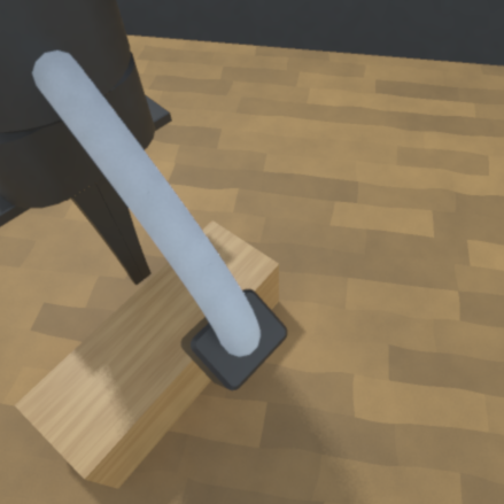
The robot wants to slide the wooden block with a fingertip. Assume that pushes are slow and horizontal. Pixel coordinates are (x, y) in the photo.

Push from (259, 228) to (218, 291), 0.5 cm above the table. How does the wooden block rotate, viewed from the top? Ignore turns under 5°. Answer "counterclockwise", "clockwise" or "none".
none
